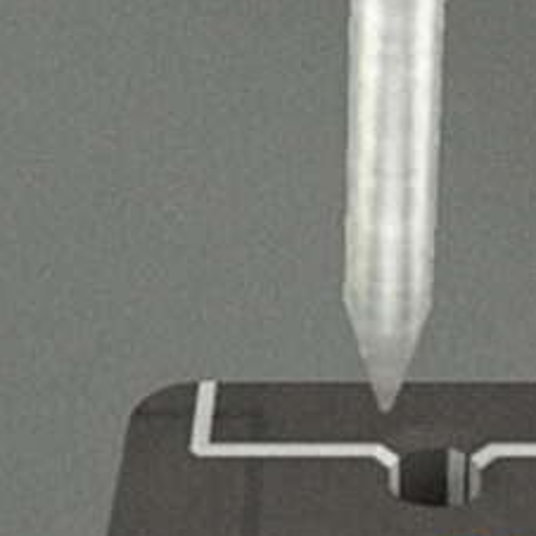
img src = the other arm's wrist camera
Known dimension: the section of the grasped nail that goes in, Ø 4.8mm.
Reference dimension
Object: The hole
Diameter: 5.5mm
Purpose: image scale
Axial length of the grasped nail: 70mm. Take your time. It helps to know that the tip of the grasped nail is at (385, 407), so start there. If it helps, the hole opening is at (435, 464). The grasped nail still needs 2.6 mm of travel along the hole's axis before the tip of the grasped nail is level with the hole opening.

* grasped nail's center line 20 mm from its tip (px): (394, 91)
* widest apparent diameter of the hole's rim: 96 px
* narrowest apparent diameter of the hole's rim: 61 px
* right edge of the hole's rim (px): (484, 465)
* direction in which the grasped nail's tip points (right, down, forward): [-0.02, 0.91, 0.42]
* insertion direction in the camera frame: [0.00, 0.90, 0.43]
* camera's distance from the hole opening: 10.5 cm
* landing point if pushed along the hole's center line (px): (384, 444)
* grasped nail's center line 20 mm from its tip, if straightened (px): (387, 93)
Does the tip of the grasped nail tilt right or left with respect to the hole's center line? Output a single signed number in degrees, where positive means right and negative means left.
-1.1
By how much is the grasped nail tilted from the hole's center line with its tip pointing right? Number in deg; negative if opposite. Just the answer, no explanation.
-1.1
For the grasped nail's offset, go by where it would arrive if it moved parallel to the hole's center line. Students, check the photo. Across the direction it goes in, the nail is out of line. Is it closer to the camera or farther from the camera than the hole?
Farther
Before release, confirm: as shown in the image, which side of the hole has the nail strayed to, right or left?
Left
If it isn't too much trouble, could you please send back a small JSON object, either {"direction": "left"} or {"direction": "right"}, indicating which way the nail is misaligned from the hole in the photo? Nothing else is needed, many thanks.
{"direction": "left"}
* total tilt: 1.4°
